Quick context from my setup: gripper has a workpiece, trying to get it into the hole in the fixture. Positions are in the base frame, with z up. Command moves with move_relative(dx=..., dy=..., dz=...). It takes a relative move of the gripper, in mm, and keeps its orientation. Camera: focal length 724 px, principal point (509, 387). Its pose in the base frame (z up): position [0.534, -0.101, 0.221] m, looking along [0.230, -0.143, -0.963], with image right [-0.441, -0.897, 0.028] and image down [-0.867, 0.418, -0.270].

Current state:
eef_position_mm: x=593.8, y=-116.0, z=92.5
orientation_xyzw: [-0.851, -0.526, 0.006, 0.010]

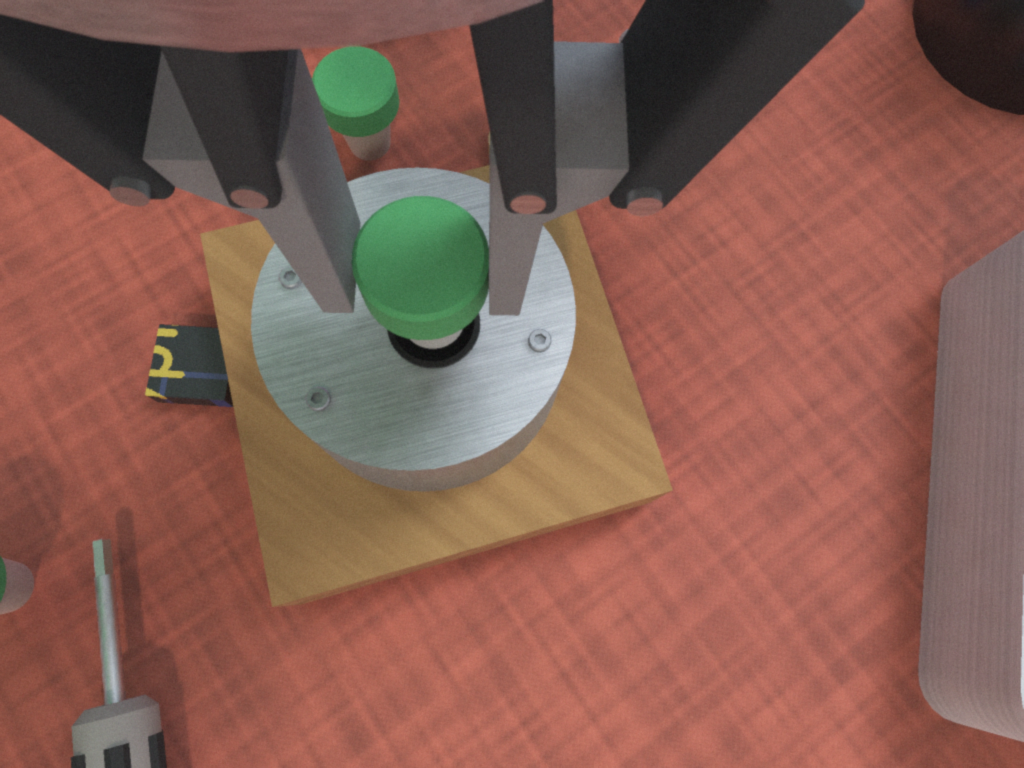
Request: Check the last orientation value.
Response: [-0.851, -0.526, 0.006, 0.010]

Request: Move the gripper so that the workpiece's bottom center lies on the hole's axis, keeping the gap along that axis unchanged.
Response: move_relative(dx=-0.1, dy=0.2, dz=0.0)

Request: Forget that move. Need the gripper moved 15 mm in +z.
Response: move_relative(dx=0.0, dy=0.0, dz=15.0)
